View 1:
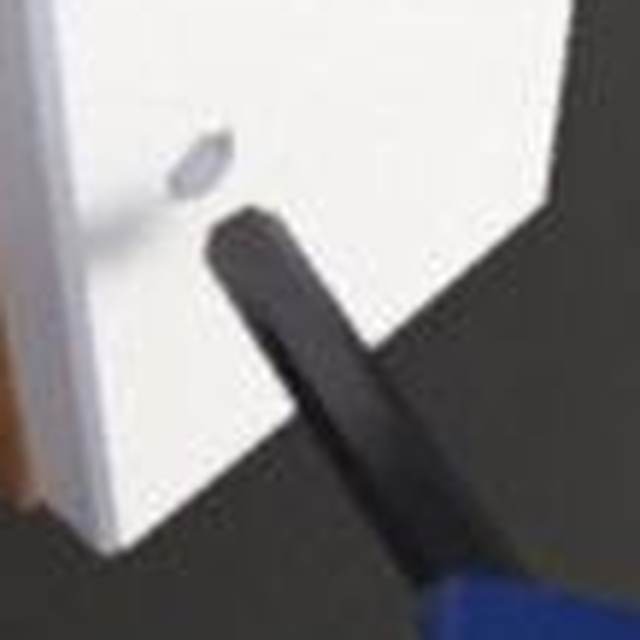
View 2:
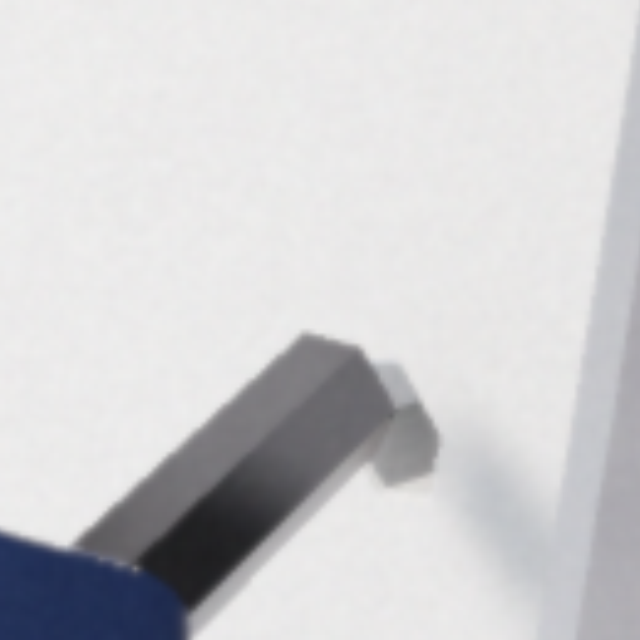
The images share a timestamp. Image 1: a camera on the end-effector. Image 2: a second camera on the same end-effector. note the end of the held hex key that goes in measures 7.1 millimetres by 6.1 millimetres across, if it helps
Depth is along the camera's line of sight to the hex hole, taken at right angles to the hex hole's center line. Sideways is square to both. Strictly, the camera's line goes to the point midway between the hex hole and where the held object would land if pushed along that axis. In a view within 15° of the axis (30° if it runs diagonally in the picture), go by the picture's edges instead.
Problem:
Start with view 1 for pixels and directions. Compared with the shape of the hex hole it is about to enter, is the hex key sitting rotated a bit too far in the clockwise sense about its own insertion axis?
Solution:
Yes

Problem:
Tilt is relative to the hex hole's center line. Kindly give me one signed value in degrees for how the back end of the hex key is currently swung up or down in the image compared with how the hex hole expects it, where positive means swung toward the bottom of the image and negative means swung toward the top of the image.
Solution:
+15°

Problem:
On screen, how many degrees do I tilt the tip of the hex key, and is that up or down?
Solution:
15°, down

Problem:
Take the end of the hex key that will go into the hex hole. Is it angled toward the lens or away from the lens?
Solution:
Away from the lens

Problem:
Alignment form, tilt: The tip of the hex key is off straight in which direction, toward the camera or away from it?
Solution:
The tip is off straight by 13° away from the camera.

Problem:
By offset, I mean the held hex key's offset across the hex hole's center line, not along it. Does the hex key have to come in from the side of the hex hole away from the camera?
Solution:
Yes

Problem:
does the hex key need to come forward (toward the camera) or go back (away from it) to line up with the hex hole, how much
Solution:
forward, 3.2 mm

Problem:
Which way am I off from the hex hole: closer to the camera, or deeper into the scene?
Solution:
Deeper into the scene.

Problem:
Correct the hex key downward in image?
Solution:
No
